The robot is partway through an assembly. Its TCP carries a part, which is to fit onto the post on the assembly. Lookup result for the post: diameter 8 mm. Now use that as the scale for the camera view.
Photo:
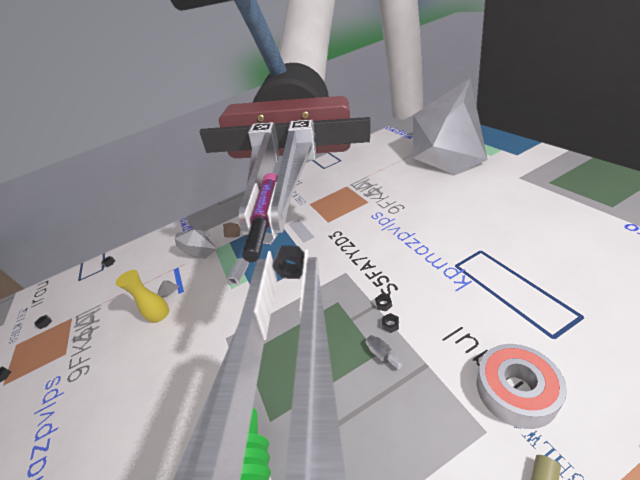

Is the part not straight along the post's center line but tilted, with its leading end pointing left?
No
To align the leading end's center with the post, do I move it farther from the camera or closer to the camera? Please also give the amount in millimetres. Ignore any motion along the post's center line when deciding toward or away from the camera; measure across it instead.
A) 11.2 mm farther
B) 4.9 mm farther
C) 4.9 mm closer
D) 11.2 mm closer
A
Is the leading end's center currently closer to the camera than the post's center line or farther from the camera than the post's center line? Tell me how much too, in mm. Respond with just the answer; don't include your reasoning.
Closer, 11.2 mm
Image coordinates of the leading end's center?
x=292, y=256
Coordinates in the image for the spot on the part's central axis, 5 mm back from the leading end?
x=289, y=264
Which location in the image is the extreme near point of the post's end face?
x=251, y=250
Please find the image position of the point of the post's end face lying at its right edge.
x=258, y=258
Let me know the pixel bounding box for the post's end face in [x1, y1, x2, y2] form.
[241, 250, 259, 262]
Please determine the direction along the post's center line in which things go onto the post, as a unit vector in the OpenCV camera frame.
[0.02, -0.65, 0.76]
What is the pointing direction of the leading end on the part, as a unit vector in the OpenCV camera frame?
[0.13, -0.66, 0.74]
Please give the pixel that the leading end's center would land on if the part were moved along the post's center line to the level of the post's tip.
x=293, y=246
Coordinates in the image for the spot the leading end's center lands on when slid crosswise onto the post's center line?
x=247, y=266
